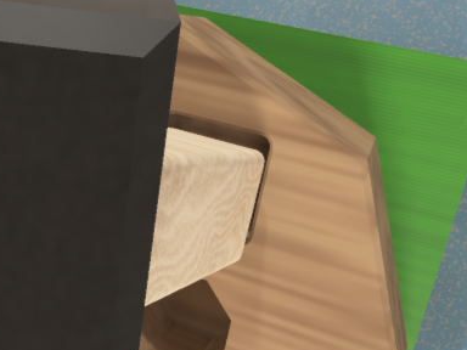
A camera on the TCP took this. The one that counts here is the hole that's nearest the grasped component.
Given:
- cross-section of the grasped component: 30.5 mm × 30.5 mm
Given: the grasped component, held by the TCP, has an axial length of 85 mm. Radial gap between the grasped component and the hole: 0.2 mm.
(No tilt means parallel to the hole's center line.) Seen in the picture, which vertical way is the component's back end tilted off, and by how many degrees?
Up, 7.7°
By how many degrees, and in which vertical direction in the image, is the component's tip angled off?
7.7° down
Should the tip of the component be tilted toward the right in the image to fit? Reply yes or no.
no
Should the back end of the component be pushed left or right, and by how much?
Right, 5.6°
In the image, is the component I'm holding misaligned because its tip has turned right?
Yes
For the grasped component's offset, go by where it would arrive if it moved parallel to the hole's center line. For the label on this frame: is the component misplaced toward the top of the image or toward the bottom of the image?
Bottom
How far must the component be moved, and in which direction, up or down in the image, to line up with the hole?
3.3 mm up
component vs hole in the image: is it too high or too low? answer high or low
low
